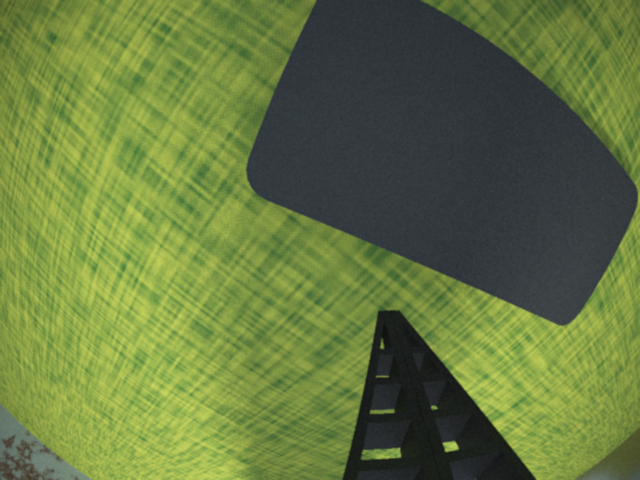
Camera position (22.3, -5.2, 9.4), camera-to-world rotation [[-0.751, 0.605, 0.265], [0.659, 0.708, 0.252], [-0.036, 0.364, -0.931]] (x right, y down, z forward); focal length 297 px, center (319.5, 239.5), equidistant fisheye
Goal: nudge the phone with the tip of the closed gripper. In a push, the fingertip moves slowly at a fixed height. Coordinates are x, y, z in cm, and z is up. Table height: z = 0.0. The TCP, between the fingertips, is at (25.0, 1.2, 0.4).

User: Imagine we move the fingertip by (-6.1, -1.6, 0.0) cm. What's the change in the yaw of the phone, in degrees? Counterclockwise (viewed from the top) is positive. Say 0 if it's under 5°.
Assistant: 0
